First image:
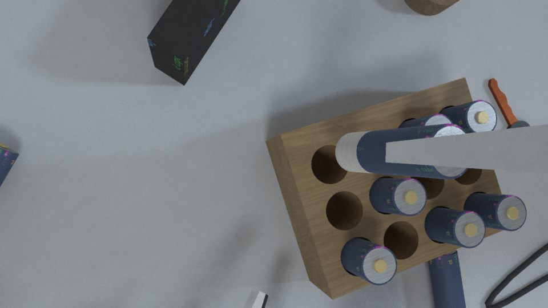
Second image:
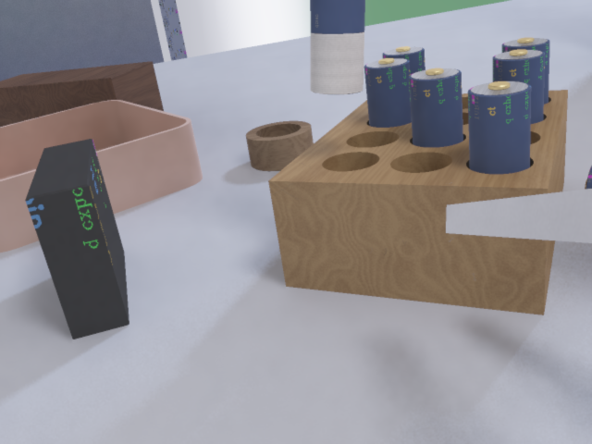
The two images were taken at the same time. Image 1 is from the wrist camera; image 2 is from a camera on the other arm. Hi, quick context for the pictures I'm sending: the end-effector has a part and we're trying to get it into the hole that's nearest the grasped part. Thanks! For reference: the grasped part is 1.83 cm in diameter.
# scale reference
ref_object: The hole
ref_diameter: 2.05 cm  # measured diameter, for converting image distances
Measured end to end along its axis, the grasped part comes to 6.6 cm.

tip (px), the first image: [352, 152]
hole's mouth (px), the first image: [330, 164]
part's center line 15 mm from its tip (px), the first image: [369, 152]
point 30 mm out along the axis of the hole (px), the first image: [351, 162]
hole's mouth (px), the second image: [350, 161]
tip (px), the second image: [336, 91]
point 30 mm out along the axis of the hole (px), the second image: [341, 77]
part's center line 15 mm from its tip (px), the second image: [337, 46]
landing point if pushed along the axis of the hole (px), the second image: [344, 157]
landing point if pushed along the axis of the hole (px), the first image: [334, 155]

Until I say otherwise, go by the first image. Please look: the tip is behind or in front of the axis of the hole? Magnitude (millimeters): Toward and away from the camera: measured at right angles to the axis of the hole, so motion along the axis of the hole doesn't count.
behind, 3.2 mm

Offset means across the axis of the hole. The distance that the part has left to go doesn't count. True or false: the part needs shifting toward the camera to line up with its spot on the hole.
True

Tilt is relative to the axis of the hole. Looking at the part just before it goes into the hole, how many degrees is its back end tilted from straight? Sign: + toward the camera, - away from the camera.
-6.6°

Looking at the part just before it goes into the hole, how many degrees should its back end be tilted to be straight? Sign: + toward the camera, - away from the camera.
+6.6°

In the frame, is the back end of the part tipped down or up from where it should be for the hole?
down

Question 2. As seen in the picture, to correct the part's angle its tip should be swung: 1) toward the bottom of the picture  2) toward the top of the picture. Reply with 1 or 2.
1
